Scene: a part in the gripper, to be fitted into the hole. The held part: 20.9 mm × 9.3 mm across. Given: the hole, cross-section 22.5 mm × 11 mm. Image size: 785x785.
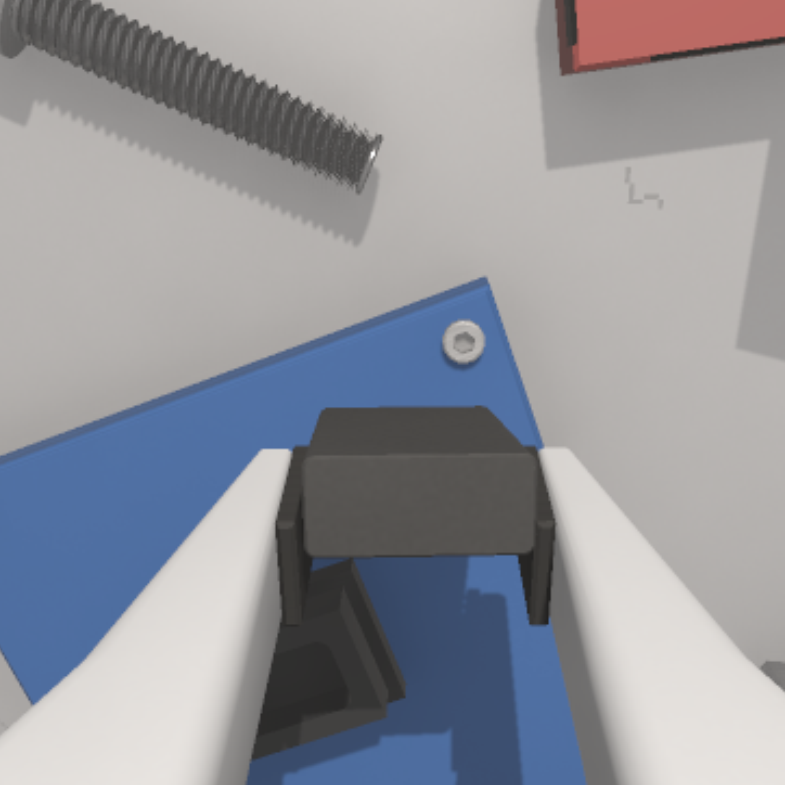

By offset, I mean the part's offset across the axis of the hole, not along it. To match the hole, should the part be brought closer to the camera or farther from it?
Farther
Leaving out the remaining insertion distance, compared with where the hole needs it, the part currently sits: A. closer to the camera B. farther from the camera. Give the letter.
A
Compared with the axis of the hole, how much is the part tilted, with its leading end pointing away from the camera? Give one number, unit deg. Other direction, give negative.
8
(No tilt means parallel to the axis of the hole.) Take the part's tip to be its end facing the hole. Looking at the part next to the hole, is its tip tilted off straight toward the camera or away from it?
Its tip is tilted off away from the camera.
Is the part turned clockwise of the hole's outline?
Yes.
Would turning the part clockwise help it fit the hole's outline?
No.
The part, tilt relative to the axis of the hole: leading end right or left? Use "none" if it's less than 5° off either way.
none
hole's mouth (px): [263, 697]
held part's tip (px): [405, 444]
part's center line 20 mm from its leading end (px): [413, 474]
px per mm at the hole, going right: 7.4
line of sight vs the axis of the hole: 32°
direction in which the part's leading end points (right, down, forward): [-0.05, -0.24, 0.97]
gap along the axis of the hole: 1.2 mm
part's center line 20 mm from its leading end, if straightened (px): [404, 501]
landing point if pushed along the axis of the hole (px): [406, 442]
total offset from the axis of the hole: 41.0 mm
